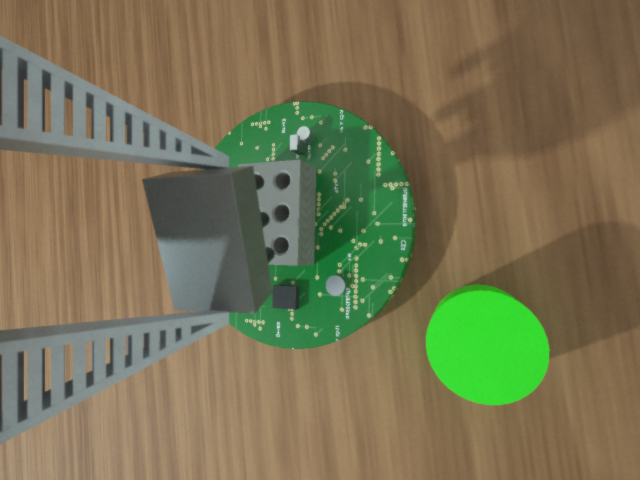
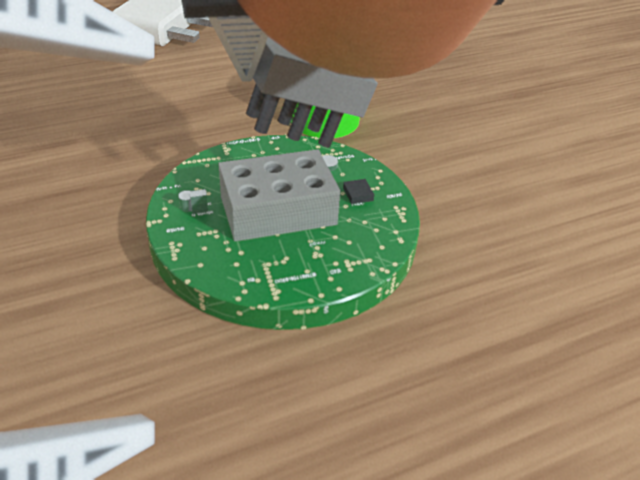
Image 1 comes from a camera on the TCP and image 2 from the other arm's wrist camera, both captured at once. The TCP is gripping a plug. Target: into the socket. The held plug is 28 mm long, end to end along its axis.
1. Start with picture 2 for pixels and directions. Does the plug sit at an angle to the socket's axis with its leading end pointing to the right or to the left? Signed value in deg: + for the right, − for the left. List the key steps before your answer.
Leading end at [288, 130]
20 mm back along its center line: [308, 76]
If it were straight, that would be at [288, 77]
The difference has a component of 19.5 px to the right
At about 3.03 px/mm, that's 19.5 / 3.03 = 6.4 mm
Its back end leans asin(6.4 / 20) = 19° that way, so its leading end points to the left
Final answer: -19
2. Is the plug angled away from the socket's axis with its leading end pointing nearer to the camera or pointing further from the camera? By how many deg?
nearer, 11 degrees
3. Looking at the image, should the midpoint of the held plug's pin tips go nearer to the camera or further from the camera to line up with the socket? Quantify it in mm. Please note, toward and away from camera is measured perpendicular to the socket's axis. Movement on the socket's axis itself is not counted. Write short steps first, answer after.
Picture 2: leading end at [288, 130], socket at [278, 176]
Picture 1: leading end at [245, 219], socket at [266, 213]
Let g be the gap along the axis, d the offset away from picture 2's camera, and s the offset to the right in picture 2
s ≈ 3.4 mm
In picture 2 it looks 16.0 mm out along the axis: 0.81 g + 0.59 d - 0.01 s = 16.0
In picture 1 it looks 6.1 mm out along the axis: 0.5 g - 0.86 d + 0.04 s = 6.1
Solving: g = 17.5 mm, d = 3.2 mm
Final answer: nearer, 3.2 mm
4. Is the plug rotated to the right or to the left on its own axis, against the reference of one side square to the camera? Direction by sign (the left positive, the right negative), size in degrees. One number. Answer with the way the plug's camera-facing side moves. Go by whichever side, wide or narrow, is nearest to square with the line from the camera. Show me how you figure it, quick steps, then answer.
Across its leading end, its midline runs from [251, 121] to [322, 137]
Square to the camera, that would run from [251, 115] to [324, 144]
So it's rolled about 24° to the right
Final answer: -24
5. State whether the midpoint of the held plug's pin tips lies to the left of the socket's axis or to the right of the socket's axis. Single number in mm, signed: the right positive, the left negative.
3.4
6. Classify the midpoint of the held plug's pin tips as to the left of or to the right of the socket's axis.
right
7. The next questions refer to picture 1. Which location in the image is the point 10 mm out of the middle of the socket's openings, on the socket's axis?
[252, 209]
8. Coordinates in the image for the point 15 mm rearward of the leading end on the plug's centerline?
[223, 233]
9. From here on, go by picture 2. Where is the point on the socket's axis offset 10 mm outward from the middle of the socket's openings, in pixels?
[278, 153]
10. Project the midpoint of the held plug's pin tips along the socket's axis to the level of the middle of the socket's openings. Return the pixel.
[287, 171]
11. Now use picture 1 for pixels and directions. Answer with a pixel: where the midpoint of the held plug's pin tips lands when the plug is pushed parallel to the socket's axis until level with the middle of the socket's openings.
[271, 223]
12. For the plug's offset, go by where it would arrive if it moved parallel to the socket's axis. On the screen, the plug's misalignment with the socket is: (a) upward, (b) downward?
(b) downward
